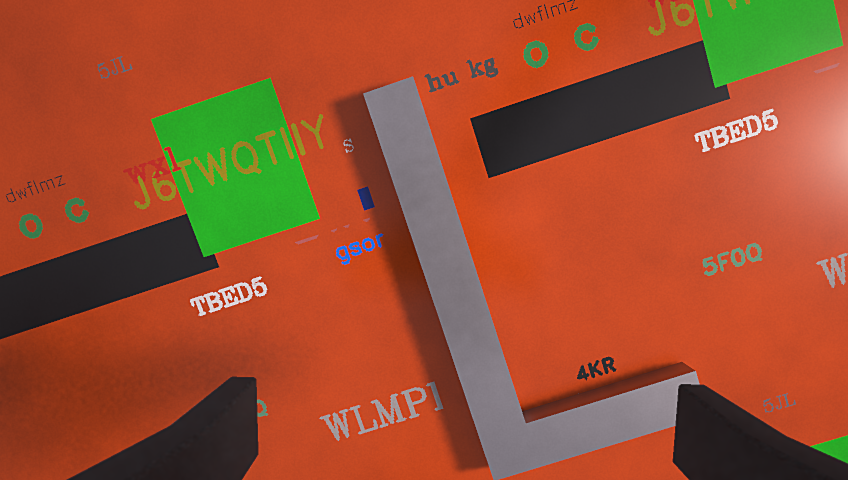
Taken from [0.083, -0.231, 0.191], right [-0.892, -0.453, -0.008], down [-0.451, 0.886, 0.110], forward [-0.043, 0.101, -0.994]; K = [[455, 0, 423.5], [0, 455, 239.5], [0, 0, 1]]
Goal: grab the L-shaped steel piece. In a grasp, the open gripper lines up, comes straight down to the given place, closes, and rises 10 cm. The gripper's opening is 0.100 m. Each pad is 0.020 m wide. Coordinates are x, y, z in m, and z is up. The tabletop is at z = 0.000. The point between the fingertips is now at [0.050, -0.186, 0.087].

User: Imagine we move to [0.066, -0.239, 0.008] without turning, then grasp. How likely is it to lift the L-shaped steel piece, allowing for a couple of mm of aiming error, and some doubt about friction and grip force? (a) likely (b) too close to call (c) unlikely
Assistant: b
